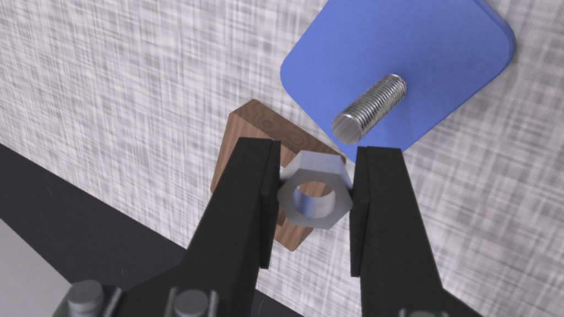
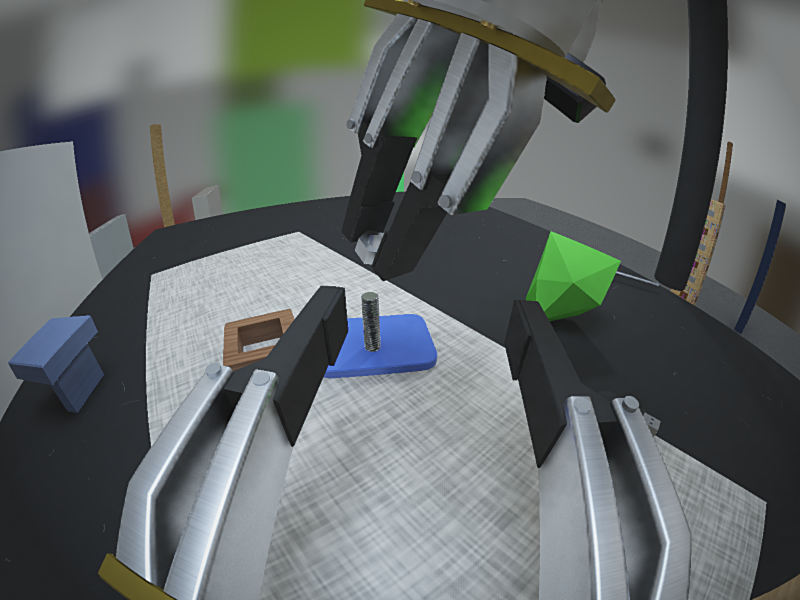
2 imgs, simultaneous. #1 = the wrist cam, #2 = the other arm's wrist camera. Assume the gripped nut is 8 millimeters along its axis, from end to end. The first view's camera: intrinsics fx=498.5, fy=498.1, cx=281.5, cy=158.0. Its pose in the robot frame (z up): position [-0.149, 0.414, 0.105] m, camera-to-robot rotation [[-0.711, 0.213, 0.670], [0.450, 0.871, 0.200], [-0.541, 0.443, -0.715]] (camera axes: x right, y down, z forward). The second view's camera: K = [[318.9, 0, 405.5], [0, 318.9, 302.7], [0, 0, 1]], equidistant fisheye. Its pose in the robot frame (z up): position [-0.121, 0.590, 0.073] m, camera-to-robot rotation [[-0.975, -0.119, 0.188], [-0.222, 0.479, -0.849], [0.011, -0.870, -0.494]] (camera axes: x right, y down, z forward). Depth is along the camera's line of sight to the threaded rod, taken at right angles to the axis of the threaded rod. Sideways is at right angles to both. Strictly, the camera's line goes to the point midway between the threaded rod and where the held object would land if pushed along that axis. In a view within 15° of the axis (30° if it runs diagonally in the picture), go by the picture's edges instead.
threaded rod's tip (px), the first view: (345, 130)
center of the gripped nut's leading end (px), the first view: (315, 180)
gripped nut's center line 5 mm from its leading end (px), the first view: (315, 191)
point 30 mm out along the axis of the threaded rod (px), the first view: (290, 179)
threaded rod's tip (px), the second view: (369, 295)
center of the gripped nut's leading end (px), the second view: (372, 254)
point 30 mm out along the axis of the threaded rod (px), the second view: (367, 243)
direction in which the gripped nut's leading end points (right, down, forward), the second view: [-0.34, 0.62, 0.71]
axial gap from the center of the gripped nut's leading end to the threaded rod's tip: 26 mm
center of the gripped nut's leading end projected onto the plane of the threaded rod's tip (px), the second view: (374, 299)
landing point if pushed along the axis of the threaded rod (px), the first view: (360, 136)

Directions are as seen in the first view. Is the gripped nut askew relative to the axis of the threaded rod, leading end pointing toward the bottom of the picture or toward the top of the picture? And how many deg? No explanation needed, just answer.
up, 21°

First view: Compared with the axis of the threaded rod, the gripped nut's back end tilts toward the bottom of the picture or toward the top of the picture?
down

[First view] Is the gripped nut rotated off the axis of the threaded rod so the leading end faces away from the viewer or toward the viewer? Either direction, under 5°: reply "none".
away

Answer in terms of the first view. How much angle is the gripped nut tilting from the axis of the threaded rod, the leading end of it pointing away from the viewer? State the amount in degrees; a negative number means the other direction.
+18

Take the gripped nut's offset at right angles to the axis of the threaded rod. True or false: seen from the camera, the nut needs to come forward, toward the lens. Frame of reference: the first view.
False

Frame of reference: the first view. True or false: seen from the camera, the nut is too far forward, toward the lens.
True

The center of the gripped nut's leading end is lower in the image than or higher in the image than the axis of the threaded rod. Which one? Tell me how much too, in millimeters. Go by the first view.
lower, 4 mm

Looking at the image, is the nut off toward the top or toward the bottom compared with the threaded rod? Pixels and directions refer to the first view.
It's off toward the bottom of the image.

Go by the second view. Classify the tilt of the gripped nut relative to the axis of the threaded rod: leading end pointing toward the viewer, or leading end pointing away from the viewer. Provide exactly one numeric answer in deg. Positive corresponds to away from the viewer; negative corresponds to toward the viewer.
+21
